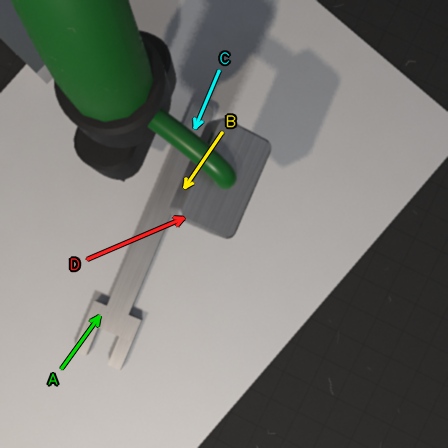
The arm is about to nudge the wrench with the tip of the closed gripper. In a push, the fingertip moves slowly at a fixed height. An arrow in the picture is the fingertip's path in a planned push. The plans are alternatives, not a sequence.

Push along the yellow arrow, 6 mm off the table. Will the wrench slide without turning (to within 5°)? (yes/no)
yes

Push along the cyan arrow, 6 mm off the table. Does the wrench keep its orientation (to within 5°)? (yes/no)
yes

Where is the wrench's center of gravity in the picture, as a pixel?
(146, 242)
